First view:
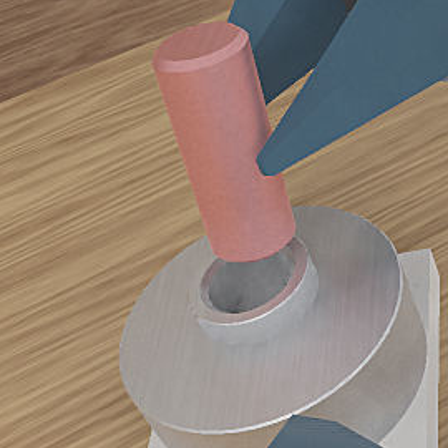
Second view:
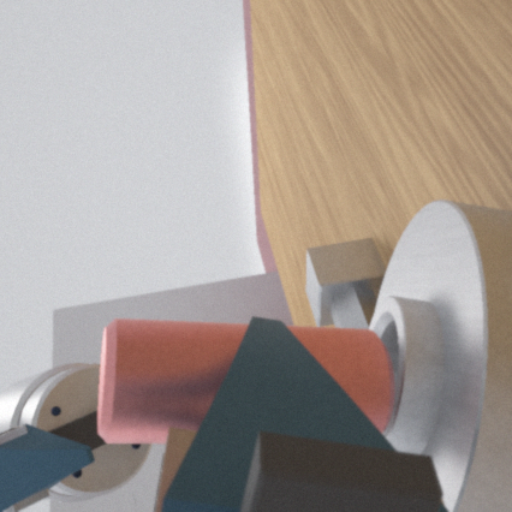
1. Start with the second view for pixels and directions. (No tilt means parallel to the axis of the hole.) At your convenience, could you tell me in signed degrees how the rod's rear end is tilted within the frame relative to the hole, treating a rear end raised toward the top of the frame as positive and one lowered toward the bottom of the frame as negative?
-7°
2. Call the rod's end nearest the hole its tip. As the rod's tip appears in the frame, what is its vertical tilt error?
Tip tilted up
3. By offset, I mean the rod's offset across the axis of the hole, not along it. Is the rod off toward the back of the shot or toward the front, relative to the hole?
Toward the front
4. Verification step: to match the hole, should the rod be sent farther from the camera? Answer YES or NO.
YES
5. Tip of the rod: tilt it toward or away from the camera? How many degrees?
Toward, 8°
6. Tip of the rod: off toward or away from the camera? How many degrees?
Away, 8°
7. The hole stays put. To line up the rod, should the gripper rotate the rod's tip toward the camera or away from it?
Rotate the tip 8° toward the camera.
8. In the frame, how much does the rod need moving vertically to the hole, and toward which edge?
3.3 mm, toward the top edge
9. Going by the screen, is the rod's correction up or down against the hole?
The correction is up on the screen.
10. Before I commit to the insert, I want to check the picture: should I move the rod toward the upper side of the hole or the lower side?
Move it toward the upper side in the picture.
